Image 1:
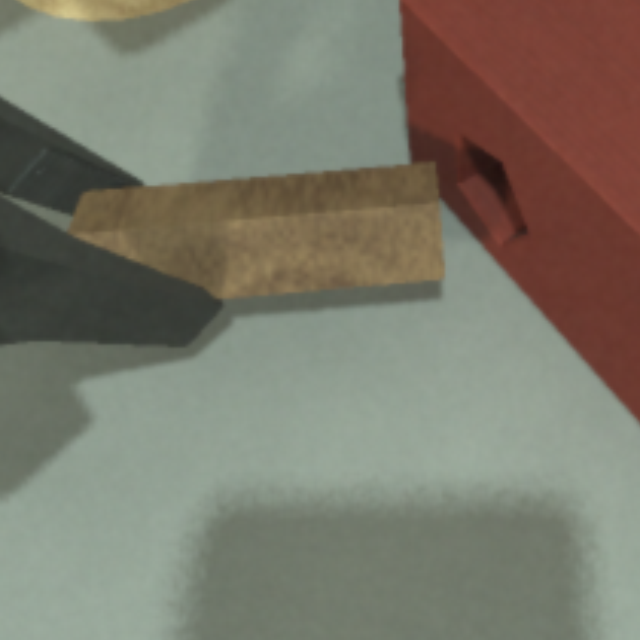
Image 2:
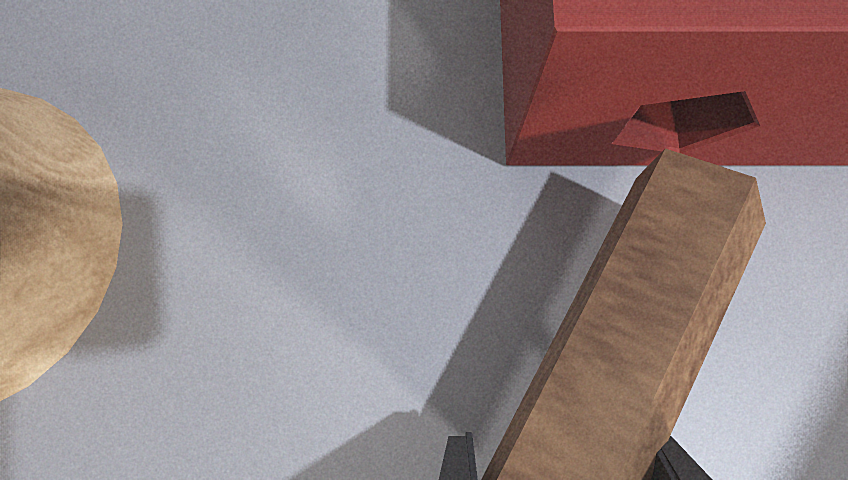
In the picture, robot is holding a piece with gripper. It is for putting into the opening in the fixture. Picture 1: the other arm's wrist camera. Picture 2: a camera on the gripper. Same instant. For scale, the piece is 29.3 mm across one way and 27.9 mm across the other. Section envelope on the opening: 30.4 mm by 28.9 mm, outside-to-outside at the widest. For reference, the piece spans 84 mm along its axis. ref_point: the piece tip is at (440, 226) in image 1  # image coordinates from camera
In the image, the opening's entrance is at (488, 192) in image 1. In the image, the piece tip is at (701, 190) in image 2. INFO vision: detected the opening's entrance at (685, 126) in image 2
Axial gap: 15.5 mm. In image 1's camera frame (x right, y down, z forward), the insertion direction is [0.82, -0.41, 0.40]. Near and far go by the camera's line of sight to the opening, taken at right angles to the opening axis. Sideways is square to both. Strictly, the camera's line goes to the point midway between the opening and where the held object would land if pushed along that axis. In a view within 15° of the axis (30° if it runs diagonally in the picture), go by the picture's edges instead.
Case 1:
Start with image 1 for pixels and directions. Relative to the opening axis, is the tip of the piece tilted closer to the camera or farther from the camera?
closer

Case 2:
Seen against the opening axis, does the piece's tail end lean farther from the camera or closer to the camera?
farther

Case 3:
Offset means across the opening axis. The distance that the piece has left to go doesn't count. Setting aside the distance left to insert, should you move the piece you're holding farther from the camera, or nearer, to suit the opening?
Farther

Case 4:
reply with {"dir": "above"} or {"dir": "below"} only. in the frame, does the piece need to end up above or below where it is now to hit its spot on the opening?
{"dir": "above"}

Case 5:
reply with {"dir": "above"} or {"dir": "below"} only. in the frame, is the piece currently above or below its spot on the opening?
{"dir": "below"}

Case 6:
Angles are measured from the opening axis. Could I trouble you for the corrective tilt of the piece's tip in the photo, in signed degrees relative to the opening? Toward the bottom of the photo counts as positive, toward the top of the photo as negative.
-24°

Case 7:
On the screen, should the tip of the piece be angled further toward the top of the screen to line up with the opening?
Yes

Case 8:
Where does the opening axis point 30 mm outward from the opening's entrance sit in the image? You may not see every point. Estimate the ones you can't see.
(385, 249)

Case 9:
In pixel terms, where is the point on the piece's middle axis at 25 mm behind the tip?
(335, 235)

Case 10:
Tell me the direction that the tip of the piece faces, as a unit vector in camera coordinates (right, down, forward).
[1.00, -0.08, 0.05]

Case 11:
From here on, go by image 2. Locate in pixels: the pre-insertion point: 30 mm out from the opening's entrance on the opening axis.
(700, 253)

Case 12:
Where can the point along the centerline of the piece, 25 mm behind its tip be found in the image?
(654, 286)

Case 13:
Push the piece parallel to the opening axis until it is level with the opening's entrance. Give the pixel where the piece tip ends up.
(693, 125)

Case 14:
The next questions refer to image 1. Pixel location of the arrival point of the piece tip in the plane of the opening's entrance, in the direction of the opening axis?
(492, 196)
